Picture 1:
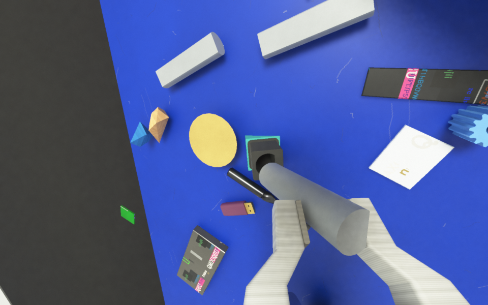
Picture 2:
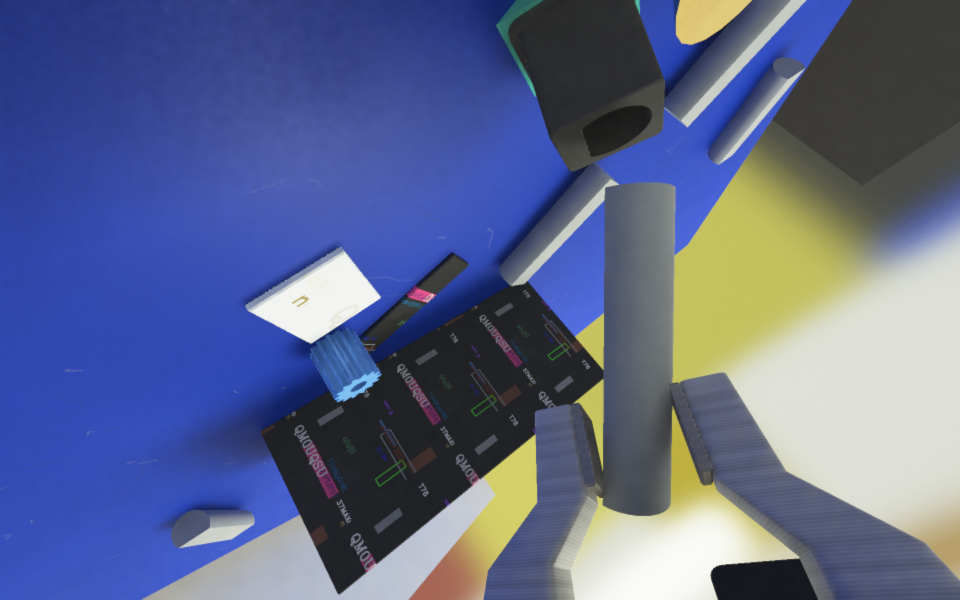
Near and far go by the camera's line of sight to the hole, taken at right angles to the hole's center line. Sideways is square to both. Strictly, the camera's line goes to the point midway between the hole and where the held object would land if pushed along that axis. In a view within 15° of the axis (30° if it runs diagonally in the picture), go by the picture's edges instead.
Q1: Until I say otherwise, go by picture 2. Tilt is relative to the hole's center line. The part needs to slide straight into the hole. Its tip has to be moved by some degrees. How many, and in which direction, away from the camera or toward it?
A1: 4 degrees, away from the camera.
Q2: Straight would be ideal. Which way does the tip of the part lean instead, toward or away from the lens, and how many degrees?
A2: Toward the lens, 4°
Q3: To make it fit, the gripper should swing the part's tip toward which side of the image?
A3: Left
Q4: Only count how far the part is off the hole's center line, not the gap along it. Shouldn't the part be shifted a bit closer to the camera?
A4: No
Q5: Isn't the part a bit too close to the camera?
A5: Yes
